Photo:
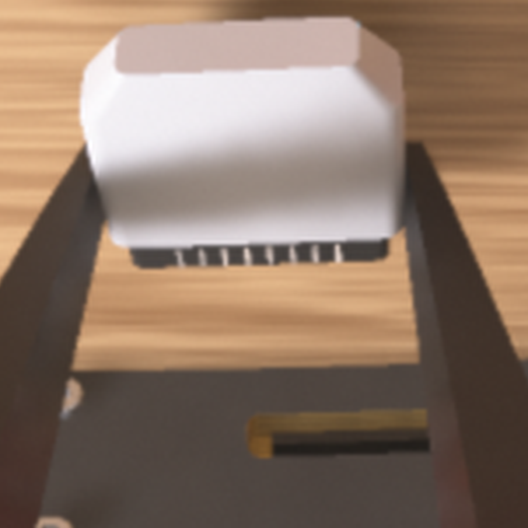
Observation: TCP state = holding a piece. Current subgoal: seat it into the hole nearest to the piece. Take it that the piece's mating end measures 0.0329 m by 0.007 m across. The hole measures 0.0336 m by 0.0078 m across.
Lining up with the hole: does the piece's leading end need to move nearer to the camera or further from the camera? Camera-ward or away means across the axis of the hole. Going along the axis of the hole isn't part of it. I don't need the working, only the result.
further
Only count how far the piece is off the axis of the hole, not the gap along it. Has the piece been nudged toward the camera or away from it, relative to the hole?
Toward it
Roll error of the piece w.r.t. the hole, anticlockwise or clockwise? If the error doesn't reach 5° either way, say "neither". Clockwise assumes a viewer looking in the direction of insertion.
neither
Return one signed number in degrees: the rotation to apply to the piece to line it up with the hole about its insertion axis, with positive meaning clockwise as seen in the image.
-1.7
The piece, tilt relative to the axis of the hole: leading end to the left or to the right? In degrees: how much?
3.3° right
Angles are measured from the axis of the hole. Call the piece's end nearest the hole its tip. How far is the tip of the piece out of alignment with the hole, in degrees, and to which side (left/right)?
3.3 degrees, right
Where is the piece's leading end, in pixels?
(260,244)
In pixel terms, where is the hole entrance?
(356,433)
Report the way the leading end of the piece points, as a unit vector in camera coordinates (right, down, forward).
[0.06, 0.69, 0.72]
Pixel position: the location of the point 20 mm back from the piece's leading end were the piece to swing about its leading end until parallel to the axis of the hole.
(257,140)
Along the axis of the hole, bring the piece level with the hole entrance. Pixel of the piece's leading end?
(266,444)
